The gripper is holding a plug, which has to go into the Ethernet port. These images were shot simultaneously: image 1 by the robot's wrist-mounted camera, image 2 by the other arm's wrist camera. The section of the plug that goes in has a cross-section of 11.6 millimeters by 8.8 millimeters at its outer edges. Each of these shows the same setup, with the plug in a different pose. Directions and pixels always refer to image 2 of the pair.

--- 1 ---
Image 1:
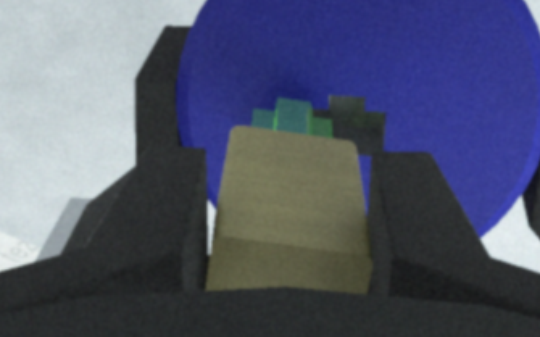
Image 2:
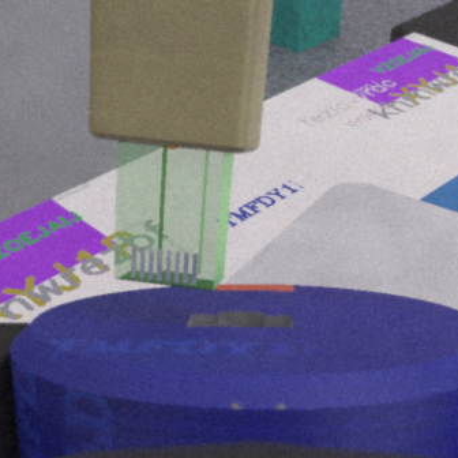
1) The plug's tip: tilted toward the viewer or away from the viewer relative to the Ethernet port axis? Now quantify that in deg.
3.2 deg away
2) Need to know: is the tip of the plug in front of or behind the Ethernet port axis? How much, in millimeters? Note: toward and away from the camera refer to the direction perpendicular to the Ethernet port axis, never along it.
1.4 mm behind
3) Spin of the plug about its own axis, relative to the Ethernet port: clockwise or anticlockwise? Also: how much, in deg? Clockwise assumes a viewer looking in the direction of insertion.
7.3 deg clockwise
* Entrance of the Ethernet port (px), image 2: [240, 320]

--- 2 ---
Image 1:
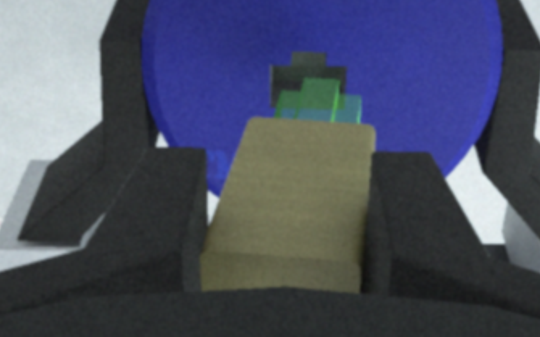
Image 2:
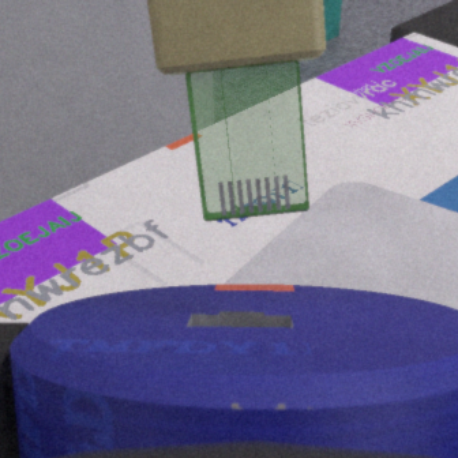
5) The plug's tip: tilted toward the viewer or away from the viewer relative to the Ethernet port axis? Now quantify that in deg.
5.5 deg away
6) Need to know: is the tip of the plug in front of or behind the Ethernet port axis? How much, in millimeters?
0.1 mm behind
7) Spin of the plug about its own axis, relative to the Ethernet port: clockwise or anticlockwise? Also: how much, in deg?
0.0 deg
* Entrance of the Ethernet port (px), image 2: [240, 320]
